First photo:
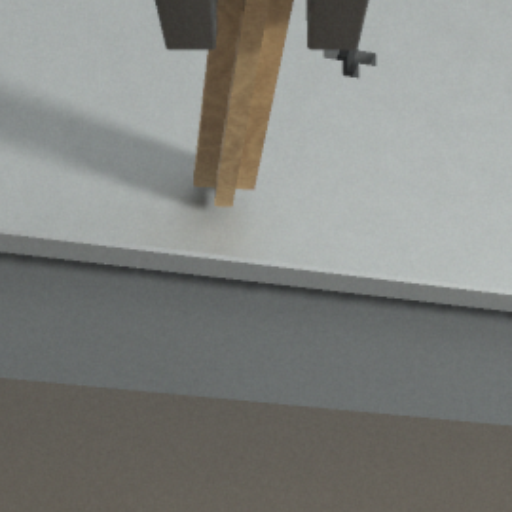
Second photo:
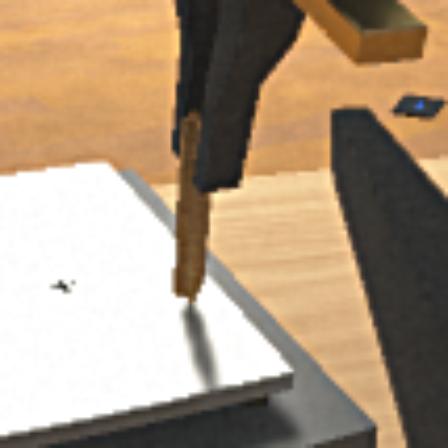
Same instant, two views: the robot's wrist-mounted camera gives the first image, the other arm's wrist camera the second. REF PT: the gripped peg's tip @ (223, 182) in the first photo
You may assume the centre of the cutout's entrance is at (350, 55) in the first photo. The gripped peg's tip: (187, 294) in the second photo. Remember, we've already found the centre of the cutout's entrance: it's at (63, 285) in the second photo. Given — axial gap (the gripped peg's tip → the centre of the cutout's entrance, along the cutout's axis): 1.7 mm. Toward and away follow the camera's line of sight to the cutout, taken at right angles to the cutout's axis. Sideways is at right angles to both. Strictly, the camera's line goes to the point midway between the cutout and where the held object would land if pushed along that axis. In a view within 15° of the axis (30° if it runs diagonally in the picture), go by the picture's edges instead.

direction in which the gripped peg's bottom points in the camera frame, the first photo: [-0.12, 0.52, 0.85]
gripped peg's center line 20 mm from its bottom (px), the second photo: (192, 219)
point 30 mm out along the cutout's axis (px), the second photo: (57, 166)
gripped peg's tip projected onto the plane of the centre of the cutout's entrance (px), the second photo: (187, 301)
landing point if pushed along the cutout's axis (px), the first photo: (220, 190)
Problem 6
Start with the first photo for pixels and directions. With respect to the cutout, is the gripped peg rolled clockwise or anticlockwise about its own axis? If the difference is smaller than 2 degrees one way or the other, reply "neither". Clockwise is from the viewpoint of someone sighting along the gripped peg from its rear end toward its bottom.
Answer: neither
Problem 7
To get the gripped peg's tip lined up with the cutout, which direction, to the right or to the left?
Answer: right
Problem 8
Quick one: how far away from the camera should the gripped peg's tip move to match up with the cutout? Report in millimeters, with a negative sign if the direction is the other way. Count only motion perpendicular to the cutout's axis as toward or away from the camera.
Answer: 28.5
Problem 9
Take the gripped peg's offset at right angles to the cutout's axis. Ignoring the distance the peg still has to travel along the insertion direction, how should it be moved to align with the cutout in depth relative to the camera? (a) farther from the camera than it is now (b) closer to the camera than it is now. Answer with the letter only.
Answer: a
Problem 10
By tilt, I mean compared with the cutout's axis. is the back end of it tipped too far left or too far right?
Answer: left
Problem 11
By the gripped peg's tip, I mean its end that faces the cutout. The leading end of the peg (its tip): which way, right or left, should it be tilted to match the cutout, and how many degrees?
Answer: Left, 6.8°
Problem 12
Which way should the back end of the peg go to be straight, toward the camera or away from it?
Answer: Away from the camera, by 2.9°.
